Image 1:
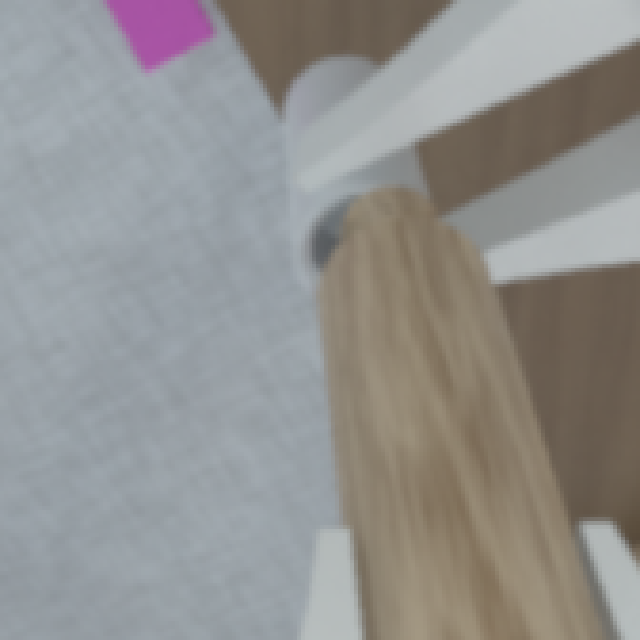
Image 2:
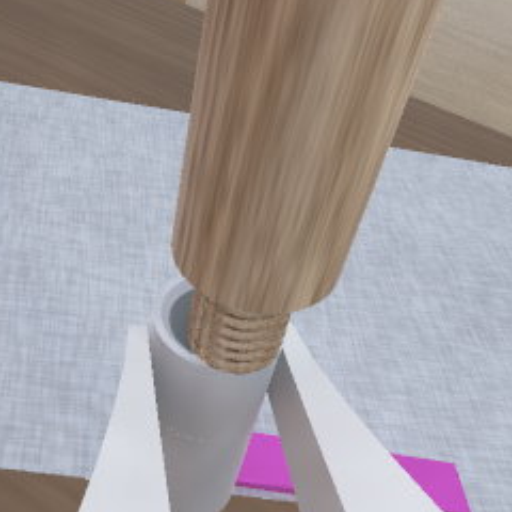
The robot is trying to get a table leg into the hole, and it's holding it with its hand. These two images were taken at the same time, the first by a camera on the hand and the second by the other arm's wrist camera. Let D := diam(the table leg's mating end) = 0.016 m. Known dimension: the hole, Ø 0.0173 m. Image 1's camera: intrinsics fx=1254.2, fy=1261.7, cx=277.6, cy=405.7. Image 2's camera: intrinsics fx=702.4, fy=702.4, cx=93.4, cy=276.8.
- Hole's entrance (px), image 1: (366, 252)
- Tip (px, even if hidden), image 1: (390, 229)
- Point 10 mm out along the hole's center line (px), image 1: (371, 283)
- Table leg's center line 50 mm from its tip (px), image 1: (429, 415)
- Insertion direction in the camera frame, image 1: [-0.02, -0.57, 0.82]
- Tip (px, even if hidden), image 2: (232, 338)
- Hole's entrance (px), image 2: (219, 316)
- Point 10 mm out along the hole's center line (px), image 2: (228, 276)
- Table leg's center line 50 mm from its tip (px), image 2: (301, 72)
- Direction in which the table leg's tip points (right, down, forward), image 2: [-0.02, 0.70, 0.72]
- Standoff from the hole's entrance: 0.2 mm
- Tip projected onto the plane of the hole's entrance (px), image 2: (232, 339)
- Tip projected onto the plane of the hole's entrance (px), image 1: (390, 228)
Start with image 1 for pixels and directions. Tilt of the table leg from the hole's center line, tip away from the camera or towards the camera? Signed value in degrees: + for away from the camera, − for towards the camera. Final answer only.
0
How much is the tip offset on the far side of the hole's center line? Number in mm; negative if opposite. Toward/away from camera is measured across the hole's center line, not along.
-3.3
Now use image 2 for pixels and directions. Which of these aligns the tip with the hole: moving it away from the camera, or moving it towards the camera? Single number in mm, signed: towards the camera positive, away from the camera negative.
-4.4
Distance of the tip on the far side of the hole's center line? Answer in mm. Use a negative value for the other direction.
-4.4
